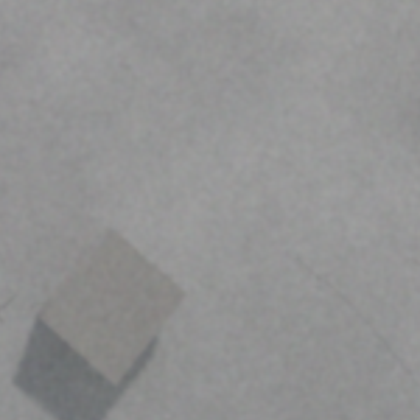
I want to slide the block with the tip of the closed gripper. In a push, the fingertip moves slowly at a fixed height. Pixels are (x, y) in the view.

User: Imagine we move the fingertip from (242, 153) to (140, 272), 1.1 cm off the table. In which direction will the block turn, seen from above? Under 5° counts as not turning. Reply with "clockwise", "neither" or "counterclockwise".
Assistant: neither
